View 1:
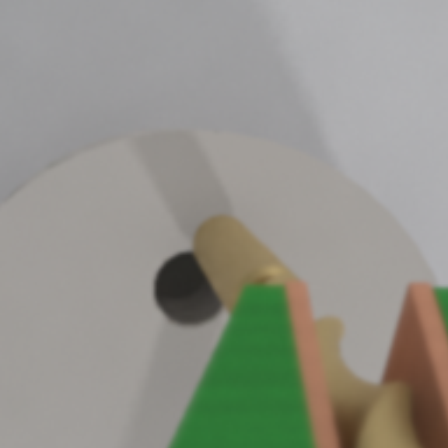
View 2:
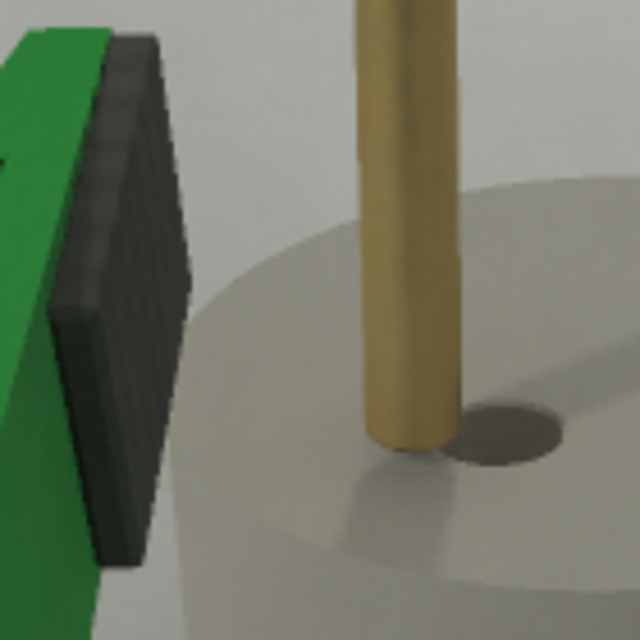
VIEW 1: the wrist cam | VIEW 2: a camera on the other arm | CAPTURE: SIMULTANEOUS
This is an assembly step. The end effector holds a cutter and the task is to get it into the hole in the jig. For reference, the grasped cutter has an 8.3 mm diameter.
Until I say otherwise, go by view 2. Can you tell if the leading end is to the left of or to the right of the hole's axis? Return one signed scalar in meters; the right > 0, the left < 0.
-0.0074
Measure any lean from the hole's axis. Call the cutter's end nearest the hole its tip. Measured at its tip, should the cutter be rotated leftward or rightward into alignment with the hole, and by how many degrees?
Rightward, 1.8°
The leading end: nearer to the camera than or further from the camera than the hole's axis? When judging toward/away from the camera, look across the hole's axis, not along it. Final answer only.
nearer
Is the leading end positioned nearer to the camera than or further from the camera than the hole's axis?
nearer
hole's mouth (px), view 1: x=190, y=288
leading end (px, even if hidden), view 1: x=220, y=243
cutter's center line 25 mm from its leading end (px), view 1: x=245, y=274
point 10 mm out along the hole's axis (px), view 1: x=198, y=299
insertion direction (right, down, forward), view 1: [0.00, -0.24, 0.97]
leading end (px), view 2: x=413, y=435
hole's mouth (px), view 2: x=499, y=432
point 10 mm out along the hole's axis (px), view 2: x=495, y=327
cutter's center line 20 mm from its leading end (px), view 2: x=409, y=217
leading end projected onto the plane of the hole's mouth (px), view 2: x=414, y=454
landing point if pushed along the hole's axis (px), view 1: x=219, y=241
